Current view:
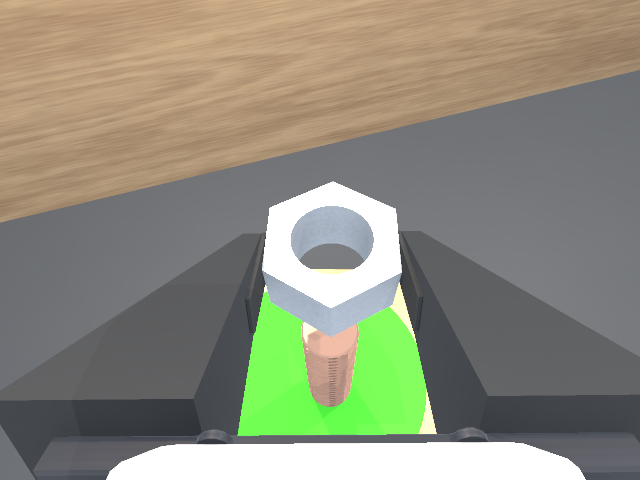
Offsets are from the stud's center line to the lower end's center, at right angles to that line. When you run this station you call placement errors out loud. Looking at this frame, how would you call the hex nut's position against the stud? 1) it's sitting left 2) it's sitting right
2
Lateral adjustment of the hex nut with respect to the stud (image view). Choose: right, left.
Left
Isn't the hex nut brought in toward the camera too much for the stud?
No
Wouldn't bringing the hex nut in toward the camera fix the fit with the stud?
Yes
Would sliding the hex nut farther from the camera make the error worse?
Yes
